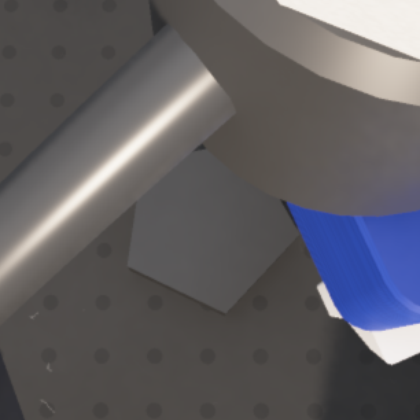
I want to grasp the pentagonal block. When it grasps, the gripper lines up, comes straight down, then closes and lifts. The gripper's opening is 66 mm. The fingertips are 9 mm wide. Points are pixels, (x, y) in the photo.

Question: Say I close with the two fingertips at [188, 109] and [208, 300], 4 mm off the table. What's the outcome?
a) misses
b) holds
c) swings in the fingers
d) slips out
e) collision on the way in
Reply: e
